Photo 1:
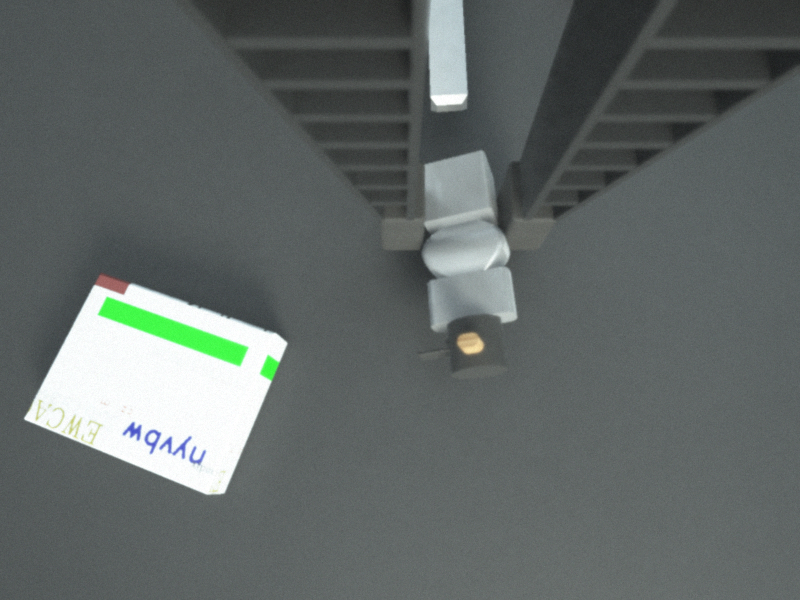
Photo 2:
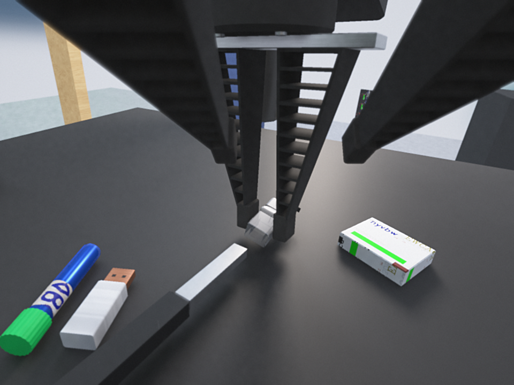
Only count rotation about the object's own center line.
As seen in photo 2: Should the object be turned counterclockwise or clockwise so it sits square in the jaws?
counterclockwise
